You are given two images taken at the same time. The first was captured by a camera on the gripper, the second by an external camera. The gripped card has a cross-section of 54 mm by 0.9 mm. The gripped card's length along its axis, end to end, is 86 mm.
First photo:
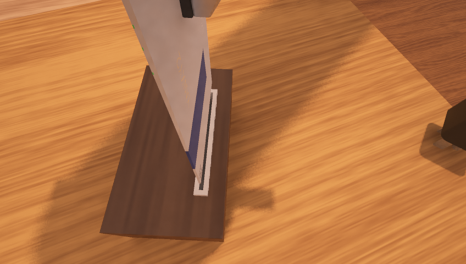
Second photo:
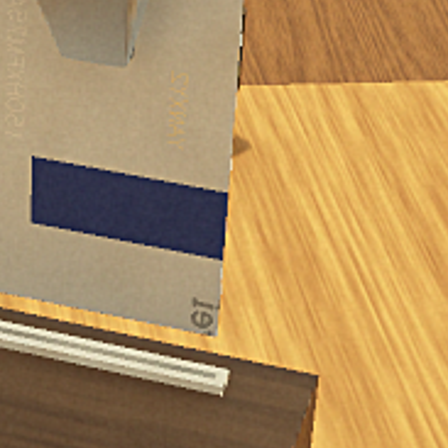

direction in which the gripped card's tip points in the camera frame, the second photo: [-0.02, 0.90, 0.44]
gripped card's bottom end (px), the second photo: (92, 311)
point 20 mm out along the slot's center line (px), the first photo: (203, 115)
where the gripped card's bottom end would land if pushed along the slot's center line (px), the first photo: (207, 136)
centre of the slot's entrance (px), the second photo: (90, 349)
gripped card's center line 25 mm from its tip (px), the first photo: (200, 96)
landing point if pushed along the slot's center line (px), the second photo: (90, 347)
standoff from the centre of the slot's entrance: 9.5 mm
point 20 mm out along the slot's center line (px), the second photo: (94, 270)

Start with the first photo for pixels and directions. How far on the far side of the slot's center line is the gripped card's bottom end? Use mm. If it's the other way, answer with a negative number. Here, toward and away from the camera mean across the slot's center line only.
-0.1

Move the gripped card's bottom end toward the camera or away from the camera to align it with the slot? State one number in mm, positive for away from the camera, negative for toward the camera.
0.1
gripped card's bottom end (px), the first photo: (206, 127)
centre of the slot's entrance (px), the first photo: (206, 136)
